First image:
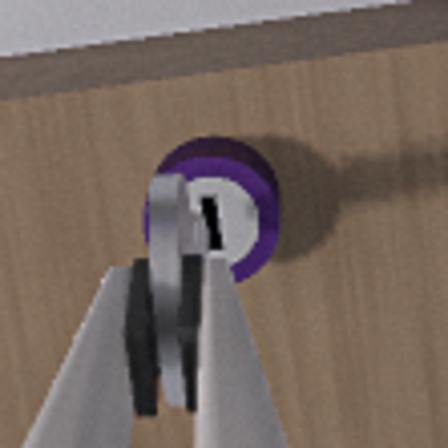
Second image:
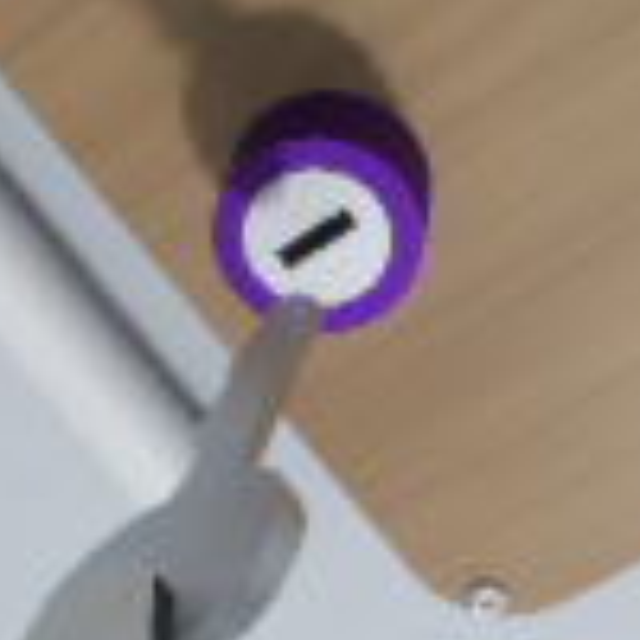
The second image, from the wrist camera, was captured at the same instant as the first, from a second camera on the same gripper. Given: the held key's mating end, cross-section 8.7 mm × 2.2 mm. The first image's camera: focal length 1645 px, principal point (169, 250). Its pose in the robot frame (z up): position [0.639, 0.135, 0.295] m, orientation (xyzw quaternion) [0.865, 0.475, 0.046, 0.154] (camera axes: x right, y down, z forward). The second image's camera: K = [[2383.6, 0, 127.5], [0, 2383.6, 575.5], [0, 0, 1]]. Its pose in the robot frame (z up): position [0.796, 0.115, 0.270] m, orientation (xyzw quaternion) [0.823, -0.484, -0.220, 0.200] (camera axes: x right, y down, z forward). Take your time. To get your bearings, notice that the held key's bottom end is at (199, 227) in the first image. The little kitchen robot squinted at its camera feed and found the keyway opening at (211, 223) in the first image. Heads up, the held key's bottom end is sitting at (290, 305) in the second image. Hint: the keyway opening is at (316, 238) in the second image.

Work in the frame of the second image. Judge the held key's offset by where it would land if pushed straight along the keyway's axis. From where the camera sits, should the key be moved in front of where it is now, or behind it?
in front
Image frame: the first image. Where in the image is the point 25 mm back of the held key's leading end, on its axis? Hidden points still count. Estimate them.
(188, 256)
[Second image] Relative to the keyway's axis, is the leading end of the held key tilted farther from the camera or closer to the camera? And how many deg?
5.8° closer
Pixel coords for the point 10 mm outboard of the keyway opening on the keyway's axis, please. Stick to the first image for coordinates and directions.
(208, 242)
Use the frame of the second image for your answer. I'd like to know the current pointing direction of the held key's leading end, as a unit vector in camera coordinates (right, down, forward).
[0.28, -0.59, 0.75]
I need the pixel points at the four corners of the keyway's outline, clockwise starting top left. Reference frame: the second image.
(273, 252), (345, 205), (360, 224), (288, 271)
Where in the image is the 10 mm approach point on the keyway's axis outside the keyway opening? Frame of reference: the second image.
(306, 282)
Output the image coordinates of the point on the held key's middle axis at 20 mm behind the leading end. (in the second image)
(238, 417)
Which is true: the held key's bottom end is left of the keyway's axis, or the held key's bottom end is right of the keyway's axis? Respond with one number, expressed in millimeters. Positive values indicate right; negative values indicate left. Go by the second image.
-0.9
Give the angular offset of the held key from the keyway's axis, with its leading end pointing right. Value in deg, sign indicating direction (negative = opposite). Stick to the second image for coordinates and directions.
5.9
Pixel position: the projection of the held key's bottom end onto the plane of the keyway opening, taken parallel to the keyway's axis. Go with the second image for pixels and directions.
(301, 260)
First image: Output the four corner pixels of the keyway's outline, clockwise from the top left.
(199, 196), (215, 194), (223, 249), (207, 251)
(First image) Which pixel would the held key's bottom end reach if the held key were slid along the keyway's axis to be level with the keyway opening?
(202, 207)
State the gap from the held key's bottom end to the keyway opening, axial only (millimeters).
10.2
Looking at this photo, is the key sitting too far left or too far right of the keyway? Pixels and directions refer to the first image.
It's sitting too far left.
